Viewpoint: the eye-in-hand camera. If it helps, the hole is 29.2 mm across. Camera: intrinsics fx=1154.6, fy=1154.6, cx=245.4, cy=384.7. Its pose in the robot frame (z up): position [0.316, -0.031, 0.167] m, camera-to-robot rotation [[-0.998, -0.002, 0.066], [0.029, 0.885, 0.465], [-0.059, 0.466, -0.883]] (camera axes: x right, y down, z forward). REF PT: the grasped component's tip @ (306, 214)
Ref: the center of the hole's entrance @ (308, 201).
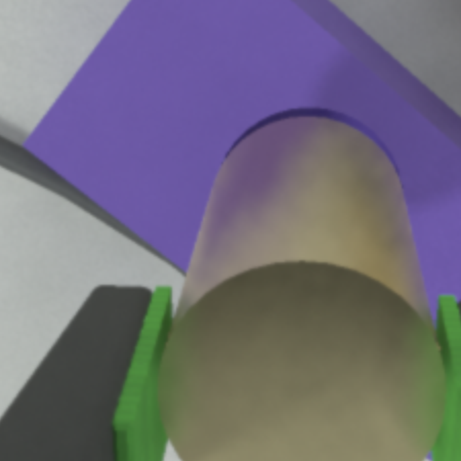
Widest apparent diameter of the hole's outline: 188 px
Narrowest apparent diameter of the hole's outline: 179 px
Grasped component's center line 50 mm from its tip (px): (301, 364)
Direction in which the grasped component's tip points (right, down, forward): [0.06, -0.43, 0.90]
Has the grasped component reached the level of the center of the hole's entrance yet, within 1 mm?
No
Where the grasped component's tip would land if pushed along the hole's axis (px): (308, 173)
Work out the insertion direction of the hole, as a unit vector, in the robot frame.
[0.00, 0.00, -1.00]
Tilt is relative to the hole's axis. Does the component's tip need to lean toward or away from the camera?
It needs to lean toward the camera.
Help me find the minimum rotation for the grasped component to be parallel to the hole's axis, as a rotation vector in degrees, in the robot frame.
[-2, 0, 0]
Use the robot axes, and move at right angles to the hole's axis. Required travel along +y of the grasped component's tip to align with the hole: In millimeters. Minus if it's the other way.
4.4
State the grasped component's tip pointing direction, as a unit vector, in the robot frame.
[0.00, 0.04, -1.00]
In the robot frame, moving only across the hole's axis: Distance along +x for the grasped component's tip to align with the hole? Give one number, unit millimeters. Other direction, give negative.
0.0
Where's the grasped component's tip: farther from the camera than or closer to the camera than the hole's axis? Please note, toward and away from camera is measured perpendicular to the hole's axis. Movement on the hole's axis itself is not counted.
Closer
